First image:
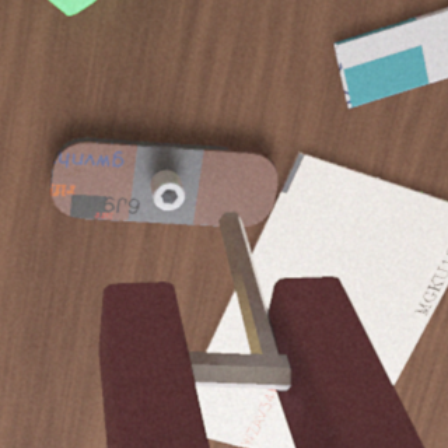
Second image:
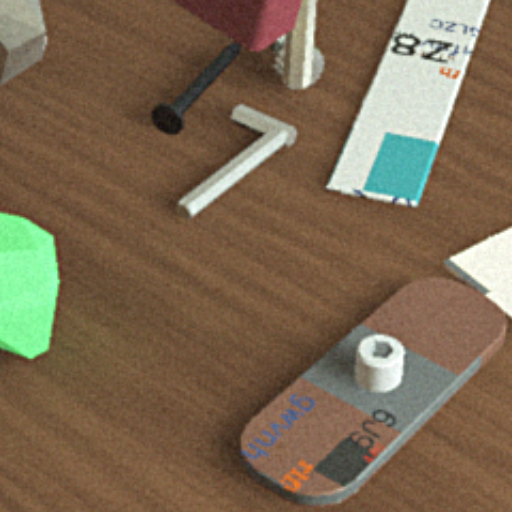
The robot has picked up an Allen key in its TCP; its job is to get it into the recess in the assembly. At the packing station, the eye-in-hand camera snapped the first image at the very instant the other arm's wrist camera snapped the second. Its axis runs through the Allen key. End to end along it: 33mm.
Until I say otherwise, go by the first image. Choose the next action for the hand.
Swing the Allen key's tail end 5.6 degrees right and 2.6 degrees to the near side, pivoting on its tip. Turn it 3.8 degrees clockwise, as seen from its tail end. Shift the Allen key 9.5 mm left and 16.7 mm to the far side. Then push it straight in.
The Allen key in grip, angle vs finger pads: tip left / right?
right
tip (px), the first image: (229, 220)
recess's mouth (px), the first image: (169, 196)
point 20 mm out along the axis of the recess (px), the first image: (184, 246)
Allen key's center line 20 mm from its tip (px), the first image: (253, 308)
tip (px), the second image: (296, 82)
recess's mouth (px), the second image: (380, 349)
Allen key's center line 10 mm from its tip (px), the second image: (300, 27)
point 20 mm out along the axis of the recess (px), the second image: (388, 252)
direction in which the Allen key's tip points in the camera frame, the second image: [-0.16, 0.68, 0.71]
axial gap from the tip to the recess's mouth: 41.1 mm
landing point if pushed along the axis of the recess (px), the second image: (289, 293)
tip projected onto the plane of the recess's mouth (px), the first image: (185, 120)
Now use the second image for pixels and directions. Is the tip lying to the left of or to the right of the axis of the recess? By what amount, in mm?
left, 15.0 mm
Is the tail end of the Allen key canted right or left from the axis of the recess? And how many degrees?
right, 1.6 degrees
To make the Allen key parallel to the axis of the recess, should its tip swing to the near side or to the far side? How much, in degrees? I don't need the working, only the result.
near side, 5.9 degrees
